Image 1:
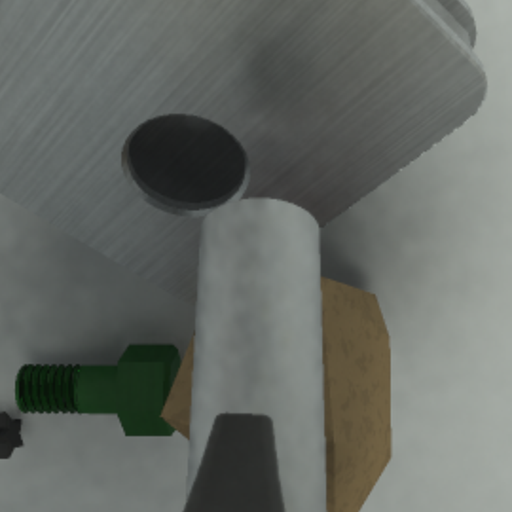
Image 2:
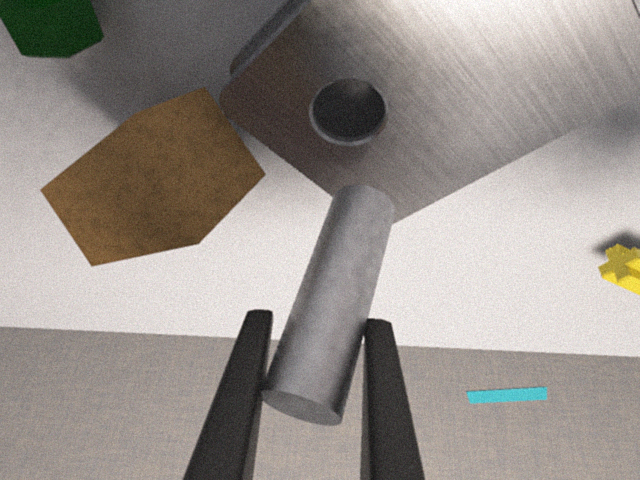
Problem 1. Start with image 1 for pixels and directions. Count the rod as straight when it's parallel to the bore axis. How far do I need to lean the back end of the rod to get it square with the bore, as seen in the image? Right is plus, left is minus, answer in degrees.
-5°
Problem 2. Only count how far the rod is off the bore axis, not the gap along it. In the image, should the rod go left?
Yes
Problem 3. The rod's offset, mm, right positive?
12 mm
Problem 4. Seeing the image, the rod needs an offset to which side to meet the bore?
The left
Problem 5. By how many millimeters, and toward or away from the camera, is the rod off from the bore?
7 mm toward the camera.
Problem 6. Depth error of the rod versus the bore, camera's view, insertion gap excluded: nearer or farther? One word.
nearer
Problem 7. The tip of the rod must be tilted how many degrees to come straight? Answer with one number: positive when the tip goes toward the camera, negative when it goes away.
-12°
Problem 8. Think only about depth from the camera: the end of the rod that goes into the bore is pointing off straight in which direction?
Toward the camera
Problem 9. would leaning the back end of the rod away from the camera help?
no
